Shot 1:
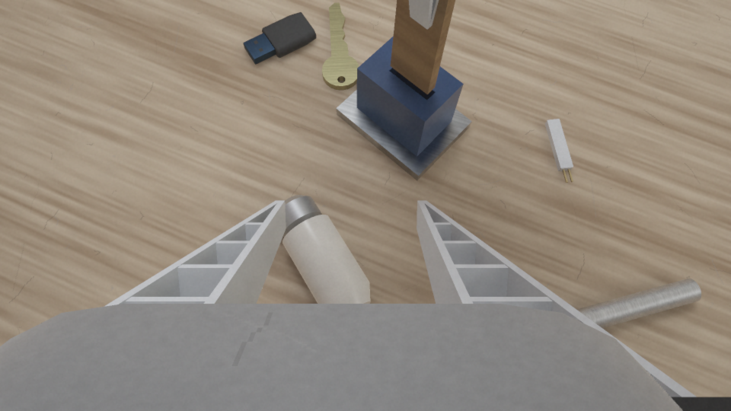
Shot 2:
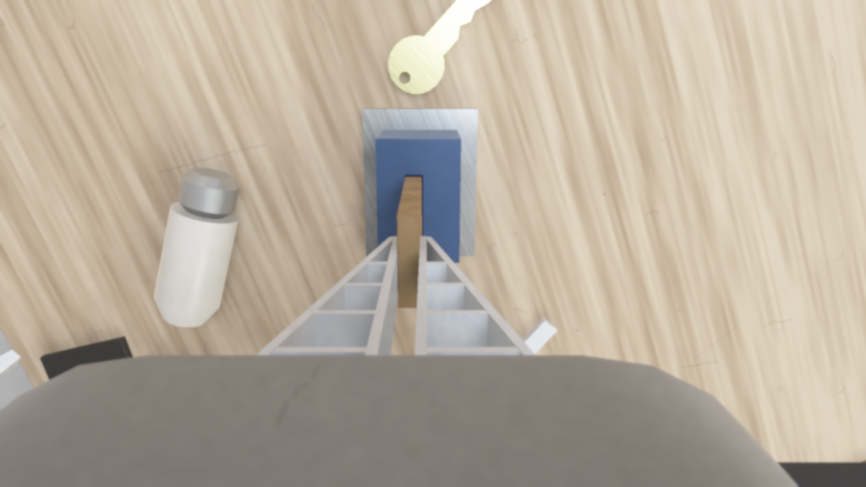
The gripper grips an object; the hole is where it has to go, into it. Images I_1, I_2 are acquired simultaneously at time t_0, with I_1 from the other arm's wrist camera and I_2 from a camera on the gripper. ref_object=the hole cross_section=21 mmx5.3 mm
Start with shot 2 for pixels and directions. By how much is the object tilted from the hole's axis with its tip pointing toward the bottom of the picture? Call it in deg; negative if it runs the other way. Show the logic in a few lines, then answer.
Tip at [413, 211]
50 mm back along its center line: [409, 256]
If it were straight, that would be at [407, 257]
The difference has a component of 0.9 px toward the top of the picture
At about 4.33 px/mm, that's 0.9 / 4.33 = 0.2 mm
Its back end leans asin(0.2 / 50) = 0° that way
=> 0

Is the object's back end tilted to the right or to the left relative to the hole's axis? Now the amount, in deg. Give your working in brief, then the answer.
Tip at [413, 211]
50 mm back along its center line: [409, 256]
If it were straight, that would be at [407, 257]
The difference has a component of 1.3 px to the right
At about 4.5 px/mm, that's 1.3 / 4.5 = 0.3 mm
Its back end leans asin(0.3 / 50) = 0° that way
=> 0°
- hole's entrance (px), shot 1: [412, 81]
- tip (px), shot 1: [412, 76]
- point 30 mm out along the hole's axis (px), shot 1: [419, 34]
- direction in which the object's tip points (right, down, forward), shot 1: [-0.02, 0.37, 0.93]
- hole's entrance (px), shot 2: [414, 209]
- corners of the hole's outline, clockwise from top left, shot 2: [405, 175], [422, 175], [422, 243], [405, 243]
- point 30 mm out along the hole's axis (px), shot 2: [410, 233]
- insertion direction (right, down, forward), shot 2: [0.01, -0.25, 0.97]
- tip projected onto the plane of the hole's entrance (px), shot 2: [414, 209]
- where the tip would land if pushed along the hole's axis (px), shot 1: [411, 80]
